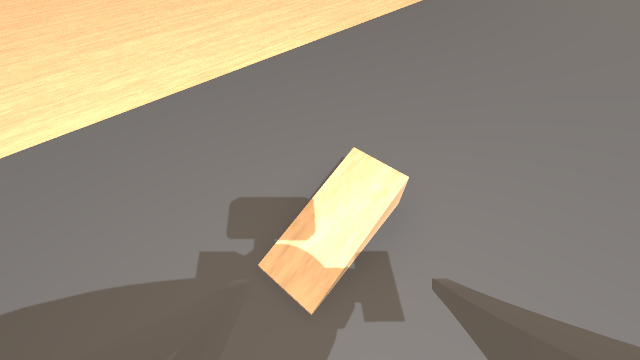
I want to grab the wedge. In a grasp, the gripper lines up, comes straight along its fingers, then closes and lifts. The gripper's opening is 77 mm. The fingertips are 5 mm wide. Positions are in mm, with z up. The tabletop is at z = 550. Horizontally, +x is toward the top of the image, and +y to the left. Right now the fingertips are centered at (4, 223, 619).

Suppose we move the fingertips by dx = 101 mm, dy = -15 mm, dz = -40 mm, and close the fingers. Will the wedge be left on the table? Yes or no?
Yes

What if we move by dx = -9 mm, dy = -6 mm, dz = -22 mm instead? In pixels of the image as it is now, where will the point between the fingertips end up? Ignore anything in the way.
(351, 317)

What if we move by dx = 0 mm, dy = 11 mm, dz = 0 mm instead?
(315, 283)

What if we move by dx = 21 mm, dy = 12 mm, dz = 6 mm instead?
(314, 231)

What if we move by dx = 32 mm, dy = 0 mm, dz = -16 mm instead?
(336, 233)

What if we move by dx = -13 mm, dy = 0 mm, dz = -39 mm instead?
(338, 336)

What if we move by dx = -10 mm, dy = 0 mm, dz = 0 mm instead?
(343, 308)

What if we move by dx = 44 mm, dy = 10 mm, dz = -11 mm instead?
(318, 210)

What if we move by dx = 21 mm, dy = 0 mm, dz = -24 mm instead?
(336, 259)
